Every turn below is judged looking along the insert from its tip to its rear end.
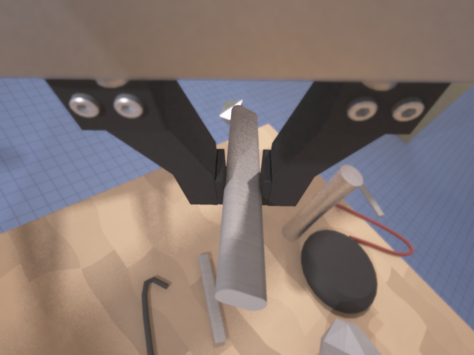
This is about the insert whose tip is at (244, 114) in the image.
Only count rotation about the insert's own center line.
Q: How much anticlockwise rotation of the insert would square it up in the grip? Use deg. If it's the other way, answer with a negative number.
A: -30
